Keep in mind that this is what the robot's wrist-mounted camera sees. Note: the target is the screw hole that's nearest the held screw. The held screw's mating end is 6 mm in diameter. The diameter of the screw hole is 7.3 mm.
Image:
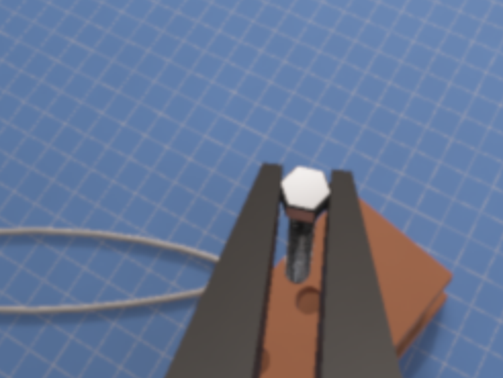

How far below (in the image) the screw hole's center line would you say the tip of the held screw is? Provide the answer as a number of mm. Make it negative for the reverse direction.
-0.3
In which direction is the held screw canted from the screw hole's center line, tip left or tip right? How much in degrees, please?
left, 8.3 deg
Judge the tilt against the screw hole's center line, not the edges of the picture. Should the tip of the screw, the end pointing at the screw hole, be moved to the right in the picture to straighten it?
Yes
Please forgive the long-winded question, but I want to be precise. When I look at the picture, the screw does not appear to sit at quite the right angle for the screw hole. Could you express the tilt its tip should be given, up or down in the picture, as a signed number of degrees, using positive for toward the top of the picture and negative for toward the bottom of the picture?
+9.5°
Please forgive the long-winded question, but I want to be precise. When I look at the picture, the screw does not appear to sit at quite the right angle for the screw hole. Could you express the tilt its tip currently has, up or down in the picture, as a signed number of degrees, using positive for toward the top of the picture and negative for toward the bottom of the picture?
-9.5°
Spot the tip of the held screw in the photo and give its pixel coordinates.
(297, 272)
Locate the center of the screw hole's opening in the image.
(308, 300)
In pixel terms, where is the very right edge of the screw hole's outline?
(322, 300)
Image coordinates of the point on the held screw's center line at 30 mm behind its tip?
(303, 211)
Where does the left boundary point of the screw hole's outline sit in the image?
(294, 300)
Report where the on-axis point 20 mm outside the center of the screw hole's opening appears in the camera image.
(300, 282)
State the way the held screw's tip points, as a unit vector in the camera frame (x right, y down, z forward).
[-0.07, 0.62, 0.78]
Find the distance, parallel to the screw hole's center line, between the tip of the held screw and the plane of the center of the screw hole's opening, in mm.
Hard to tell when looking along the axis: probably 24 to 47 mm. A side view would help.
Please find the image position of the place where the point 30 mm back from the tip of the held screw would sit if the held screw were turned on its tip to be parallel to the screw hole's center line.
(280, 235)
